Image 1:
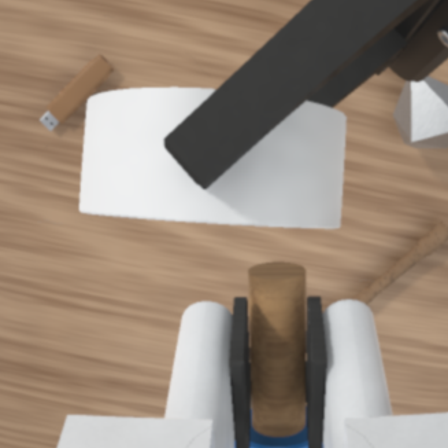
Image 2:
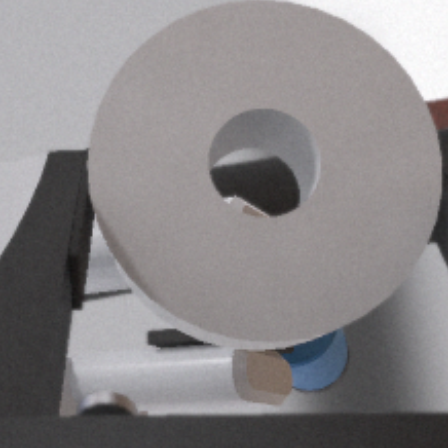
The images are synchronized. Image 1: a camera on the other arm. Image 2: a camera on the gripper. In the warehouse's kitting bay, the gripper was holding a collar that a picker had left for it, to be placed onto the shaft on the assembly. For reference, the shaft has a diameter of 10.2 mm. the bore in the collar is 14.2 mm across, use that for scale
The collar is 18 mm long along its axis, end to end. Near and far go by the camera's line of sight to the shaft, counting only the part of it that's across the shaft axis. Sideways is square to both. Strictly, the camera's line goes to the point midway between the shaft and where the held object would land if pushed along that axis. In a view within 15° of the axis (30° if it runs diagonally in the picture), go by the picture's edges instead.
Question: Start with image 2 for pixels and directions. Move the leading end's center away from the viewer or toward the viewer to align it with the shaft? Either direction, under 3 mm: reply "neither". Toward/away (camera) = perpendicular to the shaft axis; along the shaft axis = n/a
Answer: toward
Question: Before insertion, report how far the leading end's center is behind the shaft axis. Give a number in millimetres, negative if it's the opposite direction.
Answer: 10.7
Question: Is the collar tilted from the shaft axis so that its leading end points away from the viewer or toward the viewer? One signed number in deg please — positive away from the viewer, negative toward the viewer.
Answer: 9
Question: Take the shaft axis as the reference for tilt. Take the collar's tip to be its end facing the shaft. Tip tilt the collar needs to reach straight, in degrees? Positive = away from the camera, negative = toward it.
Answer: -9°
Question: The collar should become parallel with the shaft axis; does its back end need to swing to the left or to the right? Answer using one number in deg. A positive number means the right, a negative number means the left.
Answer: -10
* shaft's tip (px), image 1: [277, 270]
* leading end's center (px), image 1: [209, 219]
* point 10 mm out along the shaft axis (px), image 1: [276, 214]
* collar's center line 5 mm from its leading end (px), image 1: [211, 190]
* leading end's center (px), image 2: [251, 195]
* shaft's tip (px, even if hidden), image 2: [268, 284]
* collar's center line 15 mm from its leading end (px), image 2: [261, 169]
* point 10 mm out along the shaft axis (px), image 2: [260, 270]
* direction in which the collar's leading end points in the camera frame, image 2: [0.00, 0.25, 0.97]
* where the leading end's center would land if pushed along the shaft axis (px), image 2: [260, 212]
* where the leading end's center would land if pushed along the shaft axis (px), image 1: [211, 272]
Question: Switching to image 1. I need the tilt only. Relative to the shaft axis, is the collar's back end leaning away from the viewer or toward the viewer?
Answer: away
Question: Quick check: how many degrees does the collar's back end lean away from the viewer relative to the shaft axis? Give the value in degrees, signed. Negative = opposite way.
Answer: 12
